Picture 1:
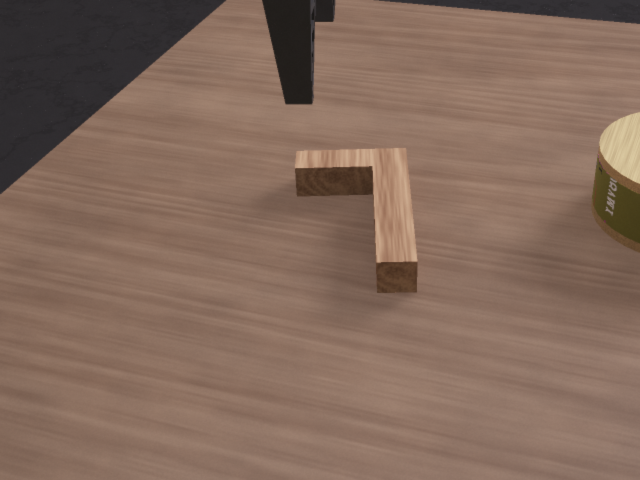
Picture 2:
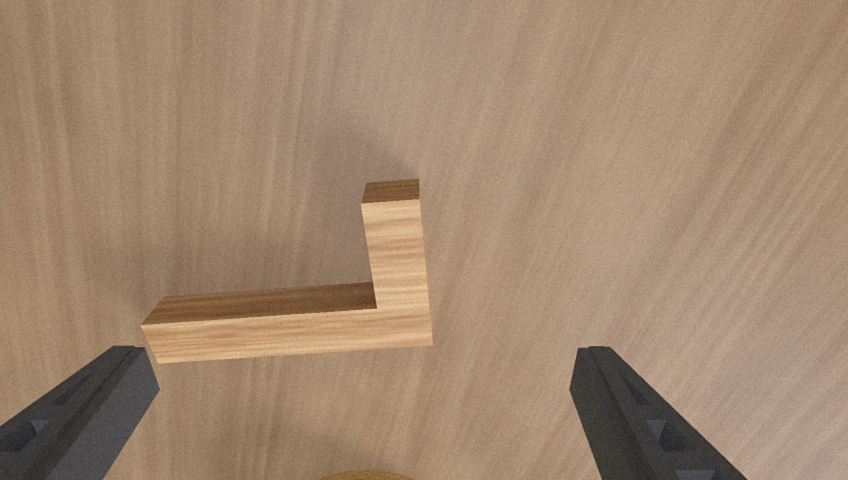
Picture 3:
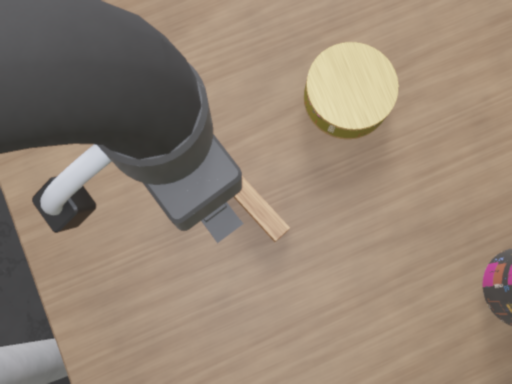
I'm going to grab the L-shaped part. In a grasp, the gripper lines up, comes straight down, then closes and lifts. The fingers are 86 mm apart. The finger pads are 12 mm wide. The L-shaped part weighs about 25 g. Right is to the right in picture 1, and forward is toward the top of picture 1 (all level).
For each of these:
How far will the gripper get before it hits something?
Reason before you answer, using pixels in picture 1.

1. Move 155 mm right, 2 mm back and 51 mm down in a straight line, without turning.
Path of the gripper's tip: (312, 57) to (626, 139)
Height above the table: 75 mm to 24 mm
After 142 mm, a finger hits the can at (612, 166).
Answer: About 142 mm
